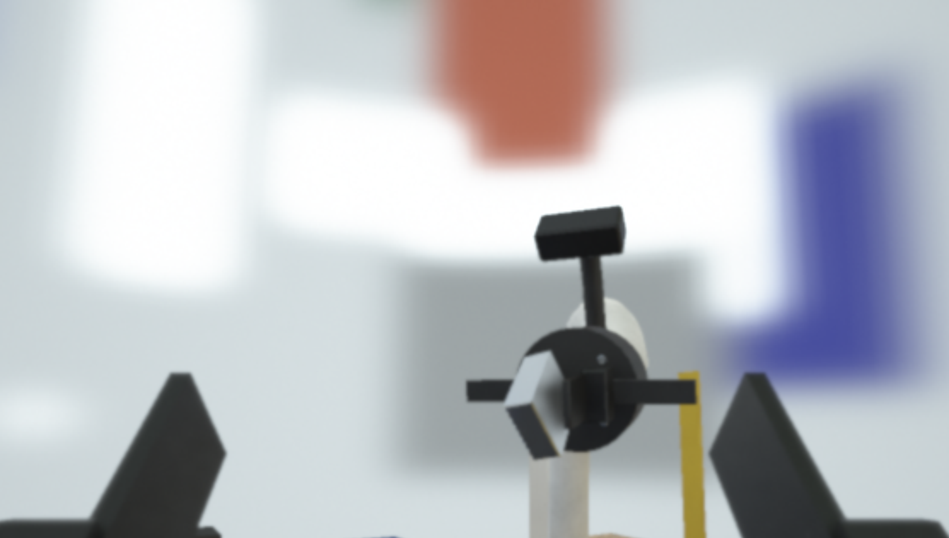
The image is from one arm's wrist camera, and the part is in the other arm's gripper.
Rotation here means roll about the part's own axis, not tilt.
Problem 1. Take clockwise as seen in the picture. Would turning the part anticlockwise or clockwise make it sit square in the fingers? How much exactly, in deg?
Clockwise, 13°
